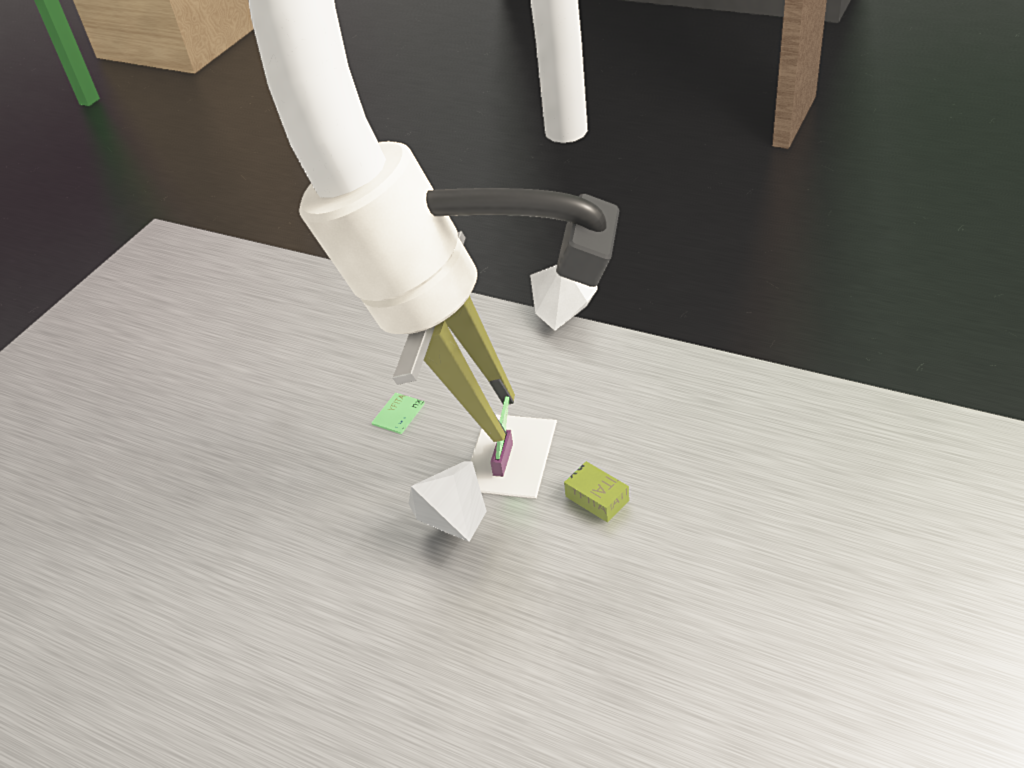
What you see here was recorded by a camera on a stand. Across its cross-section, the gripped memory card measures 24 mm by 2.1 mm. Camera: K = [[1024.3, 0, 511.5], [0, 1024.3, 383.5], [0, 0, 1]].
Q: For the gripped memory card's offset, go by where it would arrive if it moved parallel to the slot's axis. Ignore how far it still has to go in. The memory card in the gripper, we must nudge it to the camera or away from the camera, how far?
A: Away from the camera, 4.8 mm.
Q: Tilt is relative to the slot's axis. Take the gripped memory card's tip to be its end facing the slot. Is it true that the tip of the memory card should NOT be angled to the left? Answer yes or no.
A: yes
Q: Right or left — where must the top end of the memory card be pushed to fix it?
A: It must be pushed to the left.
